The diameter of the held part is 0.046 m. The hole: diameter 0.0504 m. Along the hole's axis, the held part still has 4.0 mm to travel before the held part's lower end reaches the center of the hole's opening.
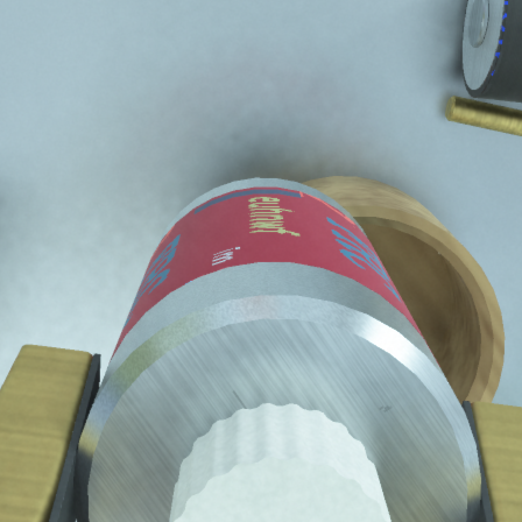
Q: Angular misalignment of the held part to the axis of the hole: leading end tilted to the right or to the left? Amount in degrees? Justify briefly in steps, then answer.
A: Leading end at (263, 291)
50 mm back along its center line: (270, 398)
If it were straight, that would be at (271, 398)
The difference has a component of 0.5 px to the left
At about 7.09 px/mm, that's 0.5 / 7.09 = 0.1 mm
Its back end leans asin(0.1 / 50) = 0° that way
Answer: 0°
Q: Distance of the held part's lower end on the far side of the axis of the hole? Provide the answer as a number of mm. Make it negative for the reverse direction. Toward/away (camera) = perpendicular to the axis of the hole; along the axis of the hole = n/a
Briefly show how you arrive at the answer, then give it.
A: Leading end at (263, 291), hole at (359, 347)
Gap along the axis ≈ 4.0 mm
Pushed straight in, it lands at (263, 285)
Its miss has a component of 81.8 px nearer to the camera
Scale that way ≈ 4.81 px/mm
Offset = 81.8 / 4.81 = 17.0 mm
Answer: -17.0
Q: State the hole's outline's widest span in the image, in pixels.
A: 248 px
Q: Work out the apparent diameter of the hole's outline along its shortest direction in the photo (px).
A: 238 px
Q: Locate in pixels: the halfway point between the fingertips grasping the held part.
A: (274, 414)
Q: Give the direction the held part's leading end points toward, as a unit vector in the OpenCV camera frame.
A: [0.01, -0.10, 0.99]
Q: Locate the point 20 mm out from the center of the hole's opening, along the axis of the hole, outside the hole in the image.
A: (373, 388)
